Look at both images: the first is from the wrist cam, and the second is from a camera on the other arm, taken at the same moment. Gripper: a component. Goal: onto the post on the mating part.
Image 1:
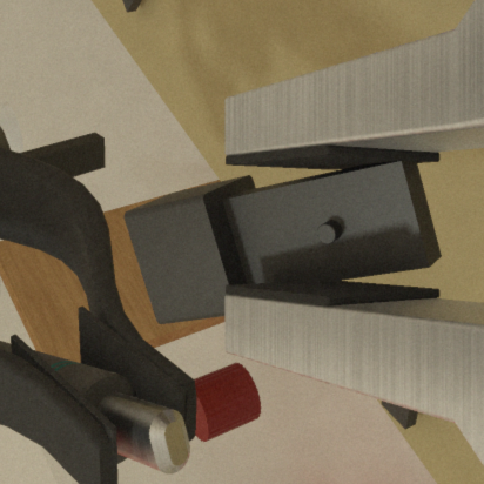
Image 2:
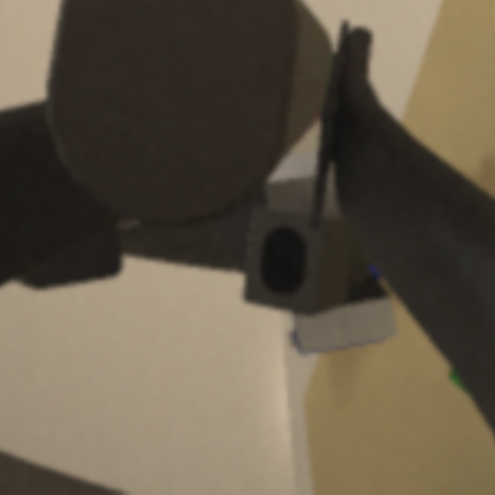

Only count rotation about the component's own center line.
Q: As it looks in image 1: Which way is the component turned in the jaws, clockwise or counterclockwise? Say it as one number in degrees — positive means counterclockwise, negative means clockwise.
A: 16
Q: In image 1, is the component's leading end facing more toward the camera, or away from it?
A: Away
